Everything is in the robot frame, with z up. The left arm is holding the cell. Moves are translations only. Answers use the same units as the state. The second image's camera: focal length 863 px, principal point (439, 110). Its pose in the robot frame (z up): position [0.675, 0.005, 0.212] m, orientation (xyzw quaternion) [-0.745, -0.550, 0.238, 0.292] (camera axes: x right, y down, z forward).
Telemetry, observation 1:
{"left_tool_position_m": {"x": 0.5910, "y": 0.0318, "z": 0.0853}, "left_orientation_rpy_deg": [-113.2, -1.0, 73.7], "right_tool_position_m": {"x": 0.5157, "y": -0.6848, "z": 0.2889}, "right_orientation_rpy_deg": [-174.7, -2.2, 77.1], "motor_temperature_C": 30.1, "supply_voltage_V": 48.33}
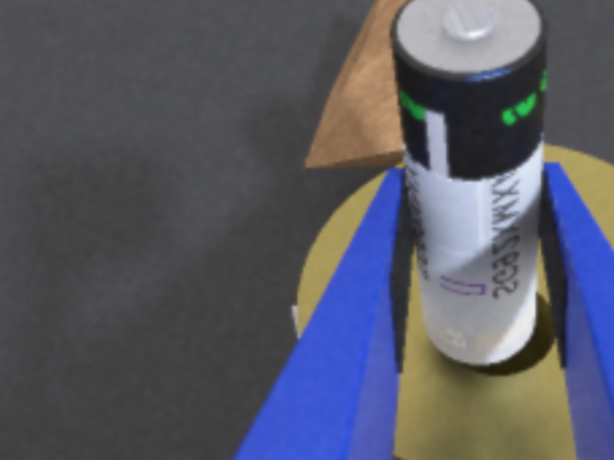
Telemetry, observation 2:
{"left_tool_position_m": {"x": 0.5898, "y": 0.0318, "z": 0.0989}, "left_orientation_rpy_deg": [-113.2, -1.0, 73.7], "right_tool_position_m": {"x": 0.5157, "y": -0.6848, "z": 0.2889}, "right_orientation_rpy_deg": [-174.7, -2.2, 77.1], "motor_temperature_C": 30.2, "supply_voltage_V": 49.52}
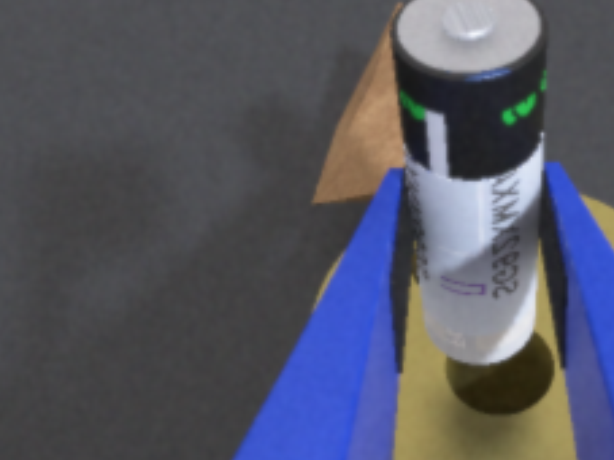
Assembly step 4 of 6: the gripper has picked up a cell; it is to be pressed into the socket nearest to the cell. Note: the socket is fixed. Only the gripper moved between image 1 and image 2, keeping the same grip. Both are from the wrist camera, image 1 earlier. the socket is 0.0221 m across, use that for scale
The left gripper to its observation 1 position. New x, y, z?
{"x": 0.5910, "y": 0.0318, "z": 0.0853}
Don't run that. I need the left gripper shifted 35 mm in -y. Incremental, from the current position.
{"x": 0.0000, "y": -0.0350, "z": 0.0000}
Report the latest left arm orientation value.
[-113.2, -1.0, 73.7]
